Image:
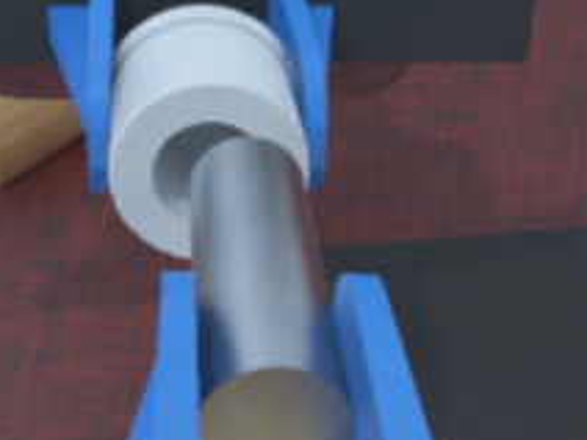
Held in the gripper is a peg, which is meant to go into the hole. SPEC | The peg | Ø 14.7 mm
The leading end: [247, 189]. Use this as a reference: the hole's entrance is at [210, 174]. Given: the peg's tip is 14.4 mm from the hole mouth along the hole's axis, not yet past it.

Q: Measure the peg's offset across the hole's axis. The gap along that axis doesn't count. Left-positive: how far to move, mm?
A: 4.6 mm
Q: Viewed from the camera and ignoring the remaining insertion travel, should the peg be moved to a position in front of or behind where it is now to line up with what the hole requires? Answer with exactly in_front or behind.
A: behind
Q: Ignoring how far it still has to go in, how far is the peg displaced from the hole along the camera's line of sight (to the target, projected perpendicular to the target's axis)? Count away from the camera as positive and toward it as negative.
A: -4.8 mm
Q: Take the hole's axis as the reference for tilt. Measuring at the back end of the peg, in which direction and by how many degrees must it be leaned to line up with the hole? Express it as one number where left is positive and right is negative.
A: -2°
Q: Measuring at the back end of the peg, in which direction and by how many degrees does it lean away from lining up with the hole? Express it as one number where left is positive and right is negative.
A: +2°
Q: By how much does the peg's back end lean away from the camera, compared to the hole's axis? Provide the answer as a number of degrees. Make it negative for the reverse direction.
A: -1
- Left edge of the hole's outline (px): [152, 183]
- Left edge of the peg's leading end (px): [189, 196]
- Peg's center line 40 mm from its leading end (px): [269, 380]
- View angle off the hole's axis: 28 deg
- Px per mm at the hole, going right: 7.2
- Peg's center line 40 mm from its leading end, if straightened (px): [283, 386]
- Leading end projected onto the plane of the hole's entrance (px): [237, 138]
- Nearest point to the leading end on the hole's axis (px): [216, 227]
